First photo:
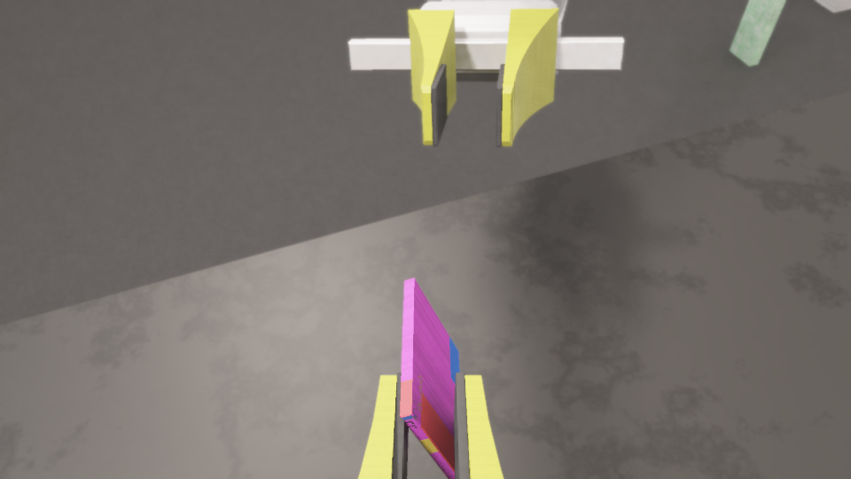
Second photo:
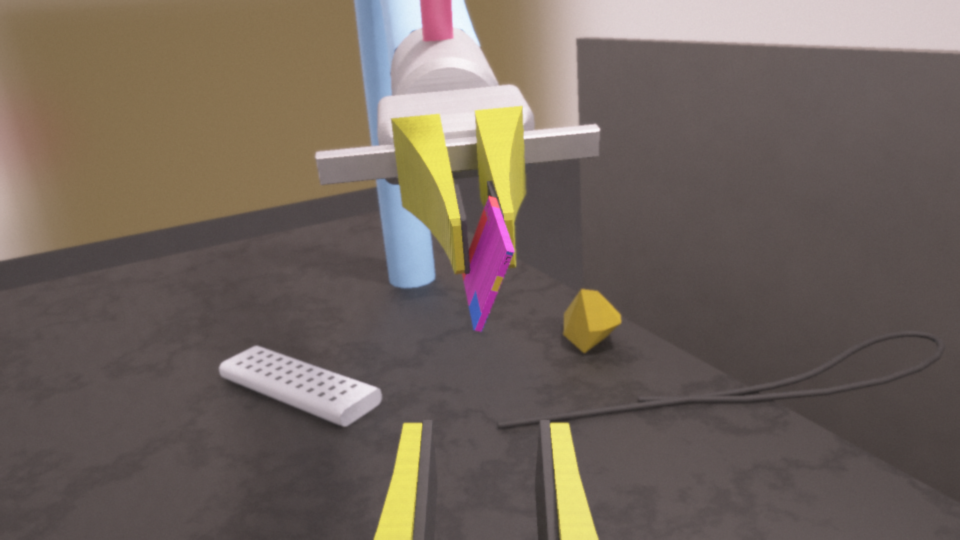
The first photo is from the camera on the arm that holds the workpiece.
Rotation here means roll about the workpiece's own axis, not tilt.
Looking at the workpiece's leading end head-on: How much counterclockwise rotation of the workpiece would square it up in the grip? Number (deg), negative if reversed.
23

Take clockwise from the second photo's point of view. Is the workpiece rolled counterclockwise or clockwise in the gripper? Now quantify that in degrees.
23° clockwise

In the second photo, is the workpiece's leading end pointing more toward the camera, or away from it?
Toward

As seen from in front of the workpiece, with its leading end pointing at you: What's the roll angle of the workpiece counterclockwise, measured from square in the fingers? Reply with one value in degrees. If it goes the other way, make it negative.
-23
